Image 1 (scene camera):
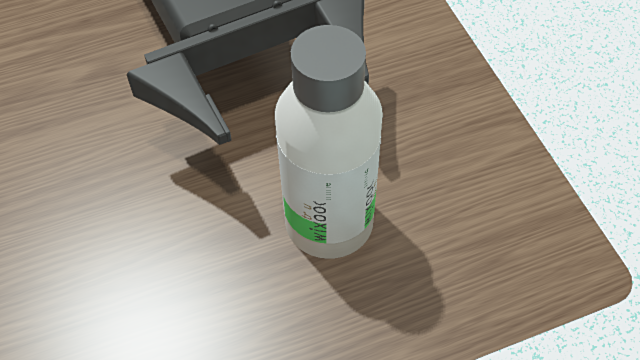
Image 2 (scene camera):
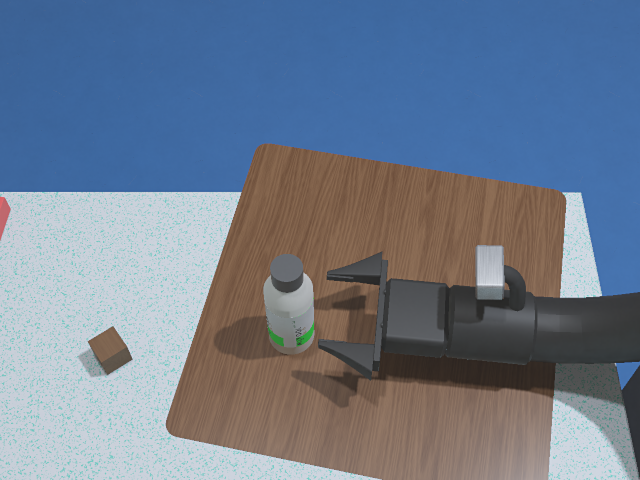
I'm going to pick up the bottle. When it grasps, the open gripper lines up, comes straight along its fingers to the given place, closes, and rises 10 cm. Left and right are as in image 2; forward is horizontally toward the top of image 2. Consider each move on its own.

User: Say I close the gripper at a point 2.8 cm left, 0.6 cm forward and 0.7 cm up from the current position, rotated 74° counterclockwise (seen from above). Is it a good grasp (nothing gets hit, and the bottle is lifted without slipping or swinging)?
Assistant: Yes.

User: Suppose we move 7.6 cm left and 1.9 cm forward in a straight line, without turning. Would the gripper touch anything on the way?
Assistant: Yes

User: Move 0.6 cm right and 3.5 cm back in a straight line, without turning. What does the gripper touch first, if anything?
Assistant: Nothing
